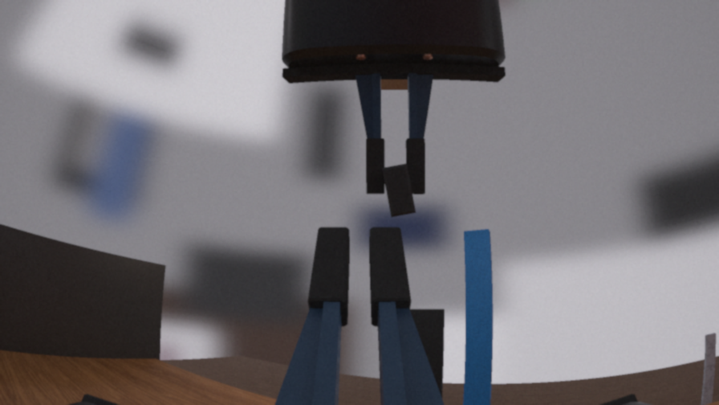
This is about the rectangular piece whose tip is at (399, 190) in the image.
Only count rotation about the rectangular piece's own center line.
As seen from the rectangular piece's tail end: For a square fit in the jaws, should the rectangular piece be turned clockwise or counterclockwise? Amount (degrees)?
Counterclockwise, 11 degrees
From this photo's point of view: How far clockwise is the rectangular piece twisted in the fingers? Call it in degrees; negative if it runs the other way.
-11
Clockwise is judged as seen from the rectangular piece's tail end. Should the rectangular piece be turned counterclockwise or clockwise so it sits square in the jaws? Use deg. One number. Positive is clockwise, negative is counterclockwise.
-11
